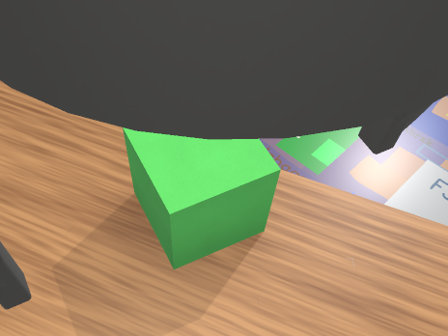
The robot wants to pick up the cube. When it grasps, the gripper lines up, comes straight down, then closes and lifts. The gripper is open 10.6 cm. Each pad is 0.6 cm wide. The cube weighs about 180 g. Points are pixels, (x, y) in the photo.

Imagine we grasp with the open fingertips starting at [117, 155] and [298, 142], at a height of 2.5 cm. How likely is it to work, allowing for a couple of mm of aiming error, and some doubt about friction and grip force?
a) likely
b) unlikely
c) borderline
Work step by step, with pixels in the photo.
Way in: clear.
The fingers overlap it by 3.4 cm from their tips.
They only catch its edge, so the first finger pushes it aside.
Answer: b
